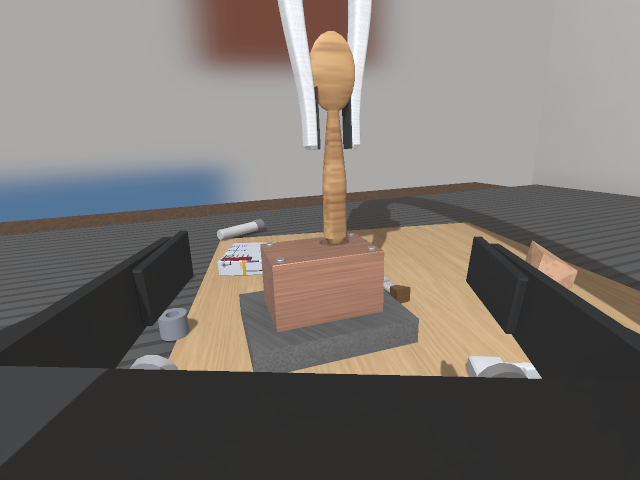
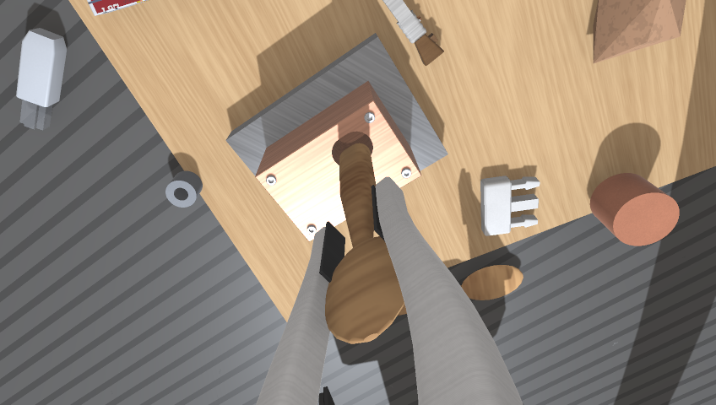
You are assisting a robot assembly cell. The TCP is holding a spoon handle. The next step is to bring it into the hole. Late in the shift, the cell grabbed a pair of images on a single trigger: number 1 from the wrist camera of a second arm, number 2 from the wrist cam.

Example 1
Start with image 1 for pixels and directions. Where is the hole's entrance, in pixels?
(334,241)

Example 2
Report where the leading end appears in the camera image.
(335,242)

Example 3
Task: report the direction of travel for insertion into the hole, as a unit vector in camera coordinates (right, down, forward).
[0.02, 0.96, 0.27]

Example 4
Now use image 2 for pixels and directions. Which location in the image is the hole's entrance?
(352,150)

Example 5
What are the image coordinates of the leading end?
(354,153)

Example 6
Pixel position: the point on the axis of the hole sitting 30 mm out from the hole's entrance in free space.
(354,176)

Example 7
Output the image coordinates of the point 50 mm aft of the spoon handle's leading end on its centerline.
(359,202)

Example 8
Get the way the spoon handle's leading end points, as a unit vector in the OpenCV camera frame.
[-0.04, -0.45, 0.89]

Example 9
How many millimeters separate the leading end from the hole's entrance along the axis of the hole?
0.2 mm

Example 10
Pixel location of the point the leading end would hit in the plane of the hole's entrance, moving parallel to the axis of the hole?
(354,153)

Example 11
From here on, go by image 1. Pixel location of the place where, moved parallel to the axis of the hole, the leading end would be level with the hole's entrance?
(335,242)

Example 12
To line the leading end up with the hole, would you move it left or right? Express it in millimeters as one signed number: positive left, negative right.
0.7

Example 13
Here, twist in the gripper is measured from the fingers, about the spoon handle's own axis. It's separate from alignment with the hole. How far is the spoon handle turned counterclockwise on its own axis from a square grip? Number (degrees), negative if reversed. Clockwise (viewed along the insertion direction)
-8

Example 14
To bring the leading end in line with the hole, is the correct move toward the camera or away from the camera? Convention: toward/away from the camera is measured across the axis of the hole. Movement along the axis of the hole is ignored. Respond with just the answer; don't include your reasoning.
away
